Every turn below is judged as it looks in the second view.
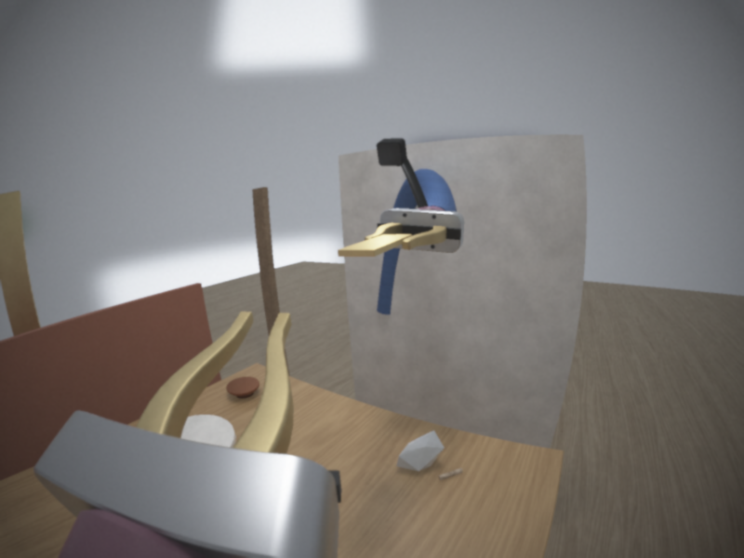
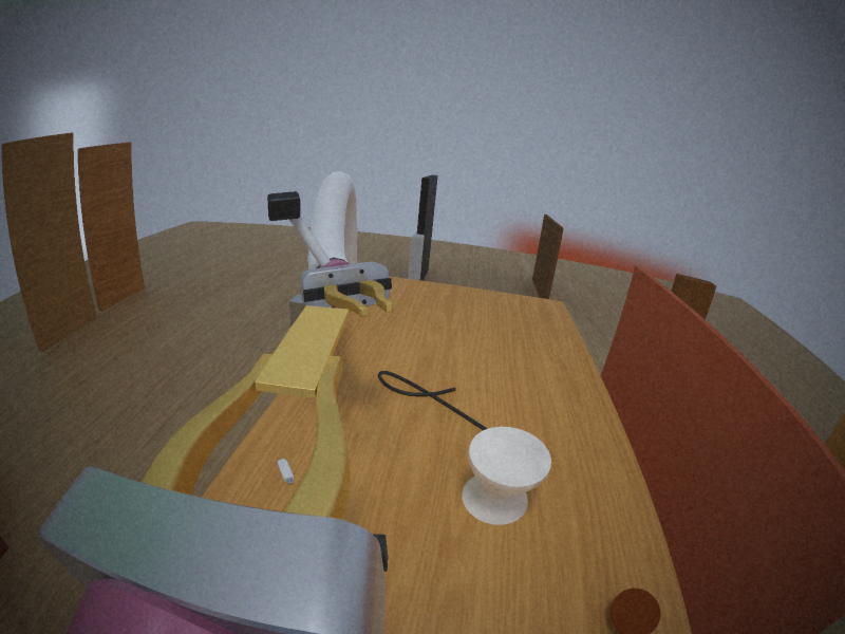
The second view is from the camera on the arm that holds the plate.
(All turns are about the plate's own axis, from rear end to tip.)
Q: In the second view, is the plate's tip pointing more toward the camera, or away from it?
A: Away

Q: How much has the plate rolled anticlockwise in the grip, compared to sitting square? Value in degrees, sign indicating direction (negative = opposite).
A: -5
